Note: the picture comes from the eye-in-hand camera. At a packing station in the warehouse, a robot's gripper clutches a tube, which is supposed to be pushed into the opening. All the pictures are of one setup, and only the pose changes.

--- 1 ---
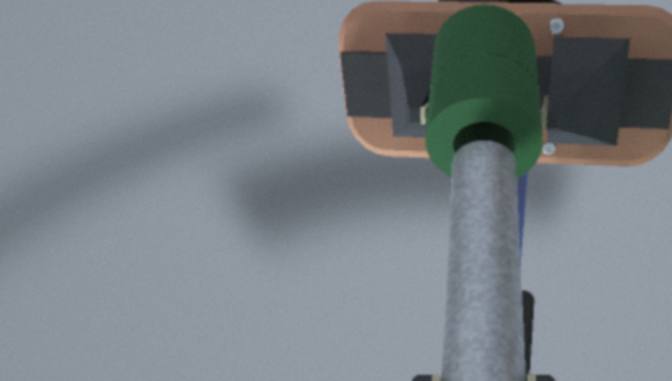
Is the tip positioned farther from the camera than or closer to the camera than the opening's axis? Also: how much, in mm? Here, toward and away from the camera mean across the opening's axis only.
0.0 mm

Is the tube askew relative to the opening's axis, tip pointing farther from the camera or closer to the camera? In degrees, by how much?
0°

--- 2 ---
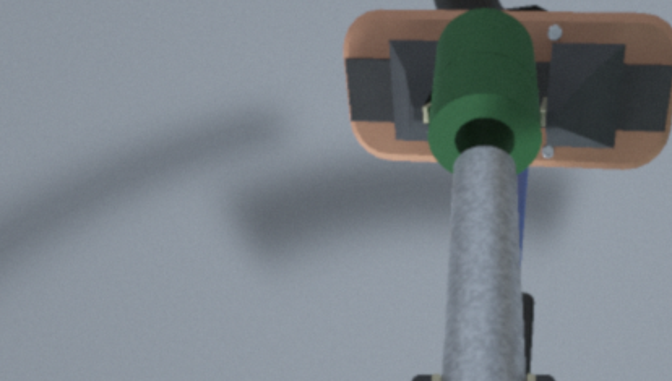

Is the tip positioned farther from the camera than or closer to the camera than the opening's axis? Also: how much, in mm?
0.0 mm

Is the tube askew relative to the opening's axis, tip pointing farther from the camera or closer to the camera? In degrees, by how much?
0°
